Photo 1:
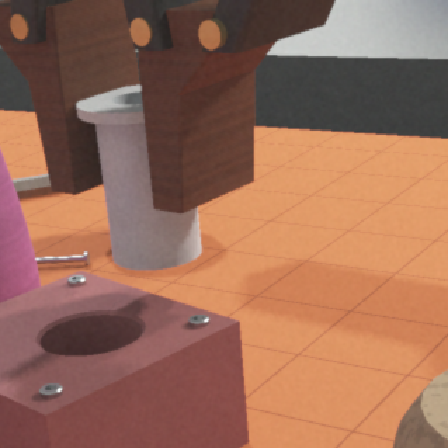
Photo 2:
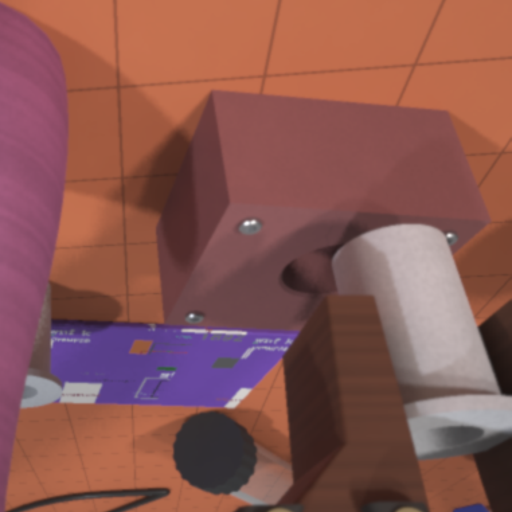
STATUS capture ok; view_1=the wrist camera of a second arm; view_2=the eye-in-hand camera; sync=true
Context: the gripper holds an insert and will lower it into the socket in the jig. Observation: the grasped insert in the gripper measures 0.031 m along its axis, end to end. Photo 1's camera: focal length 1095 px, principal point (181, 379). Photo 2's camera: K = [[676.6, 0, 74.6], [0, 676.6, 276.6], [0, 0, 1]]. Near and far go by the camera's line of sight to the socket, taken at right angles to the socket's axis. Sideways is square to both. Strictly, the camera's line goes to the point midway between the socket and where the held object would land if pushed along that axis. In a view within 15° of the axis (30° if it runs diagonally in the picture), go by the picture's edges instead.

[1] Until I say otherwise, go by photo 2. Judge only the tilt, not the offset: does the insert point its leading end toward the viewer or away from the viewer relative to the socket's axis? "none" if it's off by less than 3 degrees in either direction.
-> none
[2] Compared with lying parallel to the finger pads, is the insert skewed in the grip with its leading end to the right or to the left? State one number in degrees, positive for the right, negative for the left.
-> 0
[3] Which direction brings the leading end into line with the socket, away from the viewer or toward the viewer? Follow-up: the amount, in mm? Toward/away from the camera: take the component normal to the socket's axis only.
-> Away, 18 mm
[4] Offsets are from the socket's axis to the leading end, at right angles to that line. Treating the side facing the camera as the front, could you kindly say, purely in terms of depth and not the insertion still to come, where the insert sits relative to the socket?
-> In front of it
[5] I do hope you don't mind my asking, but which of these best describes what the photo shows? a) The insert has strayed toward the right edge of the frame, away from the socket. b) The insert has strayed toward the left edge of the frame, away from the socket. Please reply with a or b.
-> a
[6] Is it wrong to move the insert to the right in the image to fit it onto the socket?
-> Yes
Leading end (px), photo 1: (157, 254)
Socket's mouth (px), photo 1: (90, 332)
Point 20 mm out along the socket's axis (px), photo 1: (76, 233)
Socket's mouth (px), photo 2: (332, 272)
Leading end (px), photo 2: (387, 254)
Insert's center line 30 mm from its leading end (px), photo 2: (438, 428)
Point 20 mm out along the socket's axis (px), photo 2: (355, 364)
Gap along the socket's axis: 9 mm
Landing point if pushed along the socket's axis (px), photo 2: (375, 211)
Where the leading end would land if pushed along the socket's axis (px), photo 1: (161, 295)
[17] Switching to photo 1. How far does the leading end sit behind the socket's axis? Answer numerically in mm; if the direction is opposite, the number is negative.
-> 14
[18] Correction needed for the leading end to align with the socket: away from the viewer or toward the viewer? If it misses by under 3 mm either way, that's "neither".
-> Toward
